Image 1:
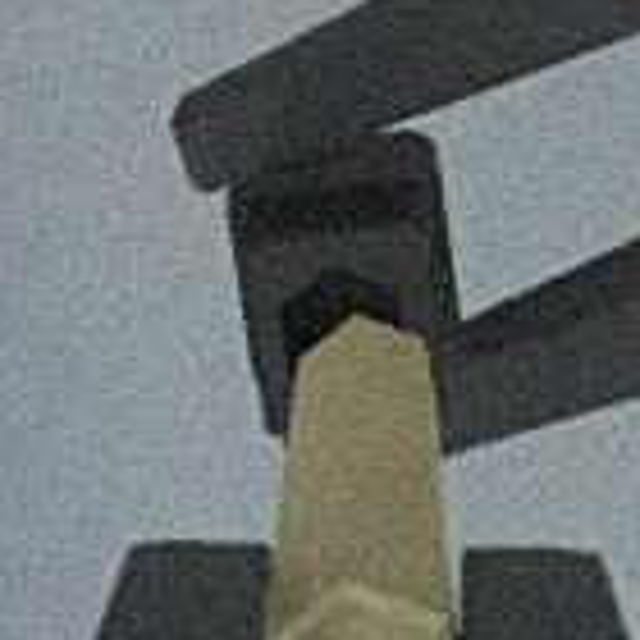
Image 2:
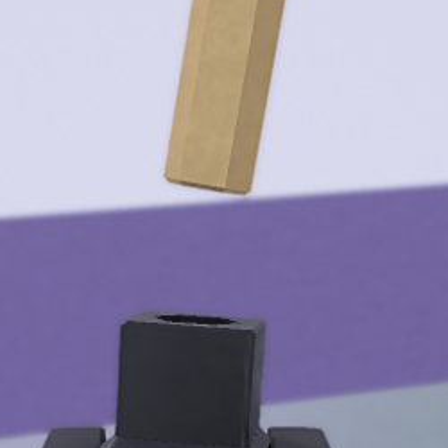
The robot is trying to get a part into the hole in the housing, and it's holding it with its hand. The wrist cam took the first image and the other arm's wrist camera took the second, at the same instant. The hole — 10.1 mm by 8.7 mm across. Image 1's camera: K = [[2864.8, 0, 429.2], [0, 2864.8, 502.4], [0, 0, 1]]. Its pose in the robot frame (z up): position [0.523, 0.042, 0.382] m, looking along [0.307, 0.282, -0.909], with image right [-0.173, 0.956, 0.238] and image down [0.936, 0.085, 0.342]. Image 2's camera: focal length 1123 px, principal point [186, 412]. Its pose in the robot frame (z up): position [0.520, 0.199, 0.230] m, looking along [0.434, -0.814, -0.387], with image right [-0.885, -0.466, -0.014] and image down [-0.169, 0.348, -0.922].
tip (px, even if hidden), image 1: [367, 383]
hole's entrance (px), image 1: [343, 332]
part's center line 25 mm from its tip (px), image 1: [366, 468]
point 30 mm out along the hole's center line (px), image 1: [338, 475]
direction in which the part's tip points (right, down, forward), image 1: [-0.02, -0.24, 0.97]
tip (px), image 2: [206, 189]
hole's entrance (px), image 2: [196, 319]
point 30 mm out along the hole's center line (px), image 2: [212, 38]
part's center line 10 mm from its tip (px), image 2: [222, 94]
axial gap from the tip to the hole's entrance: 14.2 mm
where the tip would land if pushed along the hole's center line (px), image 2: [198, 321]
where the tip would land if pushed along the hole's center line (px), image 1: [368, 321]
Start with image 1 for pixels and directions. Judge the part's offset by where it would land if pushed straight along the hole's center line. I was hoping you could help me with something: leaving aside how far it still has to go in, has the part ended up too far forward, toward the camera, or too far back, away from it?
forward
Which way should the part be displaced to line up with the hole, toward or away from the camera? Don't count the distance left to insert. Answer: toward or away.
away
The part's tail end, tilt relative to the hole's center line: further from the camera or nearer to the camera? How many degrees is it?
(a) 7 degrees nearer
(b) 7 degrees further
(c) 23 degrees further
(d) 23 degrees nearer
a
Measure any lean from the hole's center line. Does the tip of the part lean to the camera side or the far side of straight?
It leans to the far side, by 7°.
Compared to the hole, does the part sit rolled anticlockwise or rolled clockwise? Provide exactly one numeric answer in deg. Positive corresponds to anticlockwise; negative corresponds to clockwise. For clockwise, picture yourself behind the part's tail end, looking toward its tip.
2
